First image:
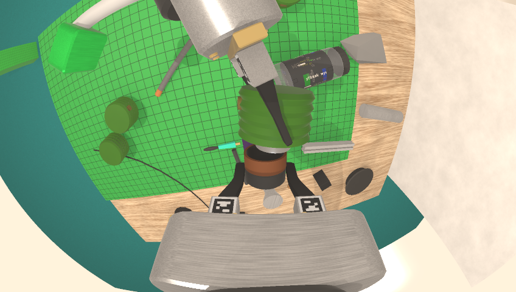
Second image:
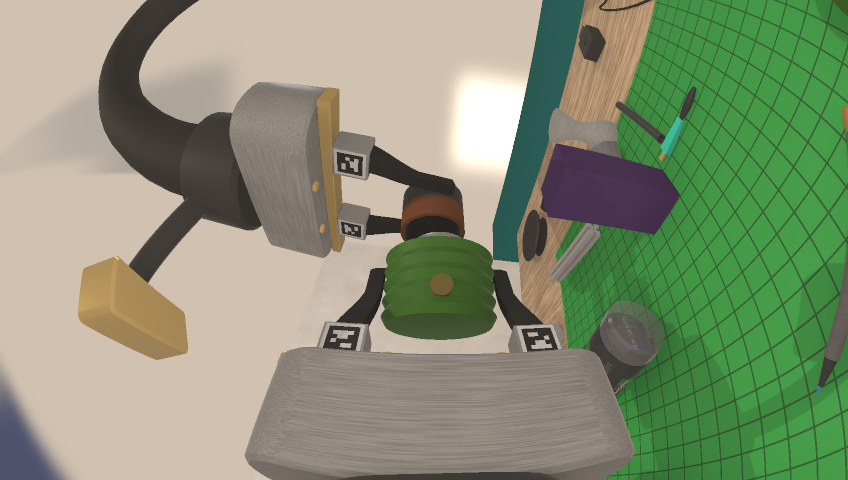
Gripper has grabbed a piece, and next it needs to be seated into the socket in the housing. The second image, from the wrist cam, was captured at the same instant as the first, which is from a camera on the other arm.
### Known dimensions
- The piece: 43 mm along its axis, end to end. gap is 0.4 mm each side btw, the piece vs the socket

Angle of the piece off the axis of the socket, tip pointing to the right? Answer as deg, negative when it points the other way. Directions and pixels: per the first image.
-4
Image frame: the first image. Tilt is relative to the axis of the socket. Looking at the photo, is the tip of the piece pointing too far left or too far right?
It's pointing too far left.
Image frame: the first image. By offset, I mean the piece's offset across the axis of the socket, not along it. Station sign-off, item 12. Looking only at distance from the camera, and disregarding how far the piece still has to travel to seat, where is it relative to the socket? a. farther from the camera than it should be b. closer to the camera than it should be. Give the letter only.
a
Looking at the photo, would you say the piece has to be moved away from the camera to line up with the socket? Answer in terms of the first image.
No
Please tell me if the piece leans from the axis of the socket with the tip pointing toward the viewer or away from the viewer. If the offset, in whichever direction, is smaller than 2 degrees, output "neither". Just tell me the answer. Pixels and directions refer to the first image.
neither
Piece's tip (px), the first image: [273, 145]
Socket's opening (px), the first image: [265, 151]
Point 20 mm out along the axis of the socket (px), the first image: [265, 125]
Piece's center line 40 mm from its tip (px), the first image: [277, 91]
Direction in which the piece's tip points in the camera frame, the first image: [-0.04, 0.91, 0.42]
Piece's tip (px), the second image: [439, 245]
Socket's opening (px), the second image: [432, 233]
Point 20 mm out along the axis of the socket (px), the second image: [432, 269]
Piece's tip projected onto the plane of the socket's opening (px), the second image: [439, 241]
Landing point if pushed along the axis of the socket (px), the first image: [273, 148]
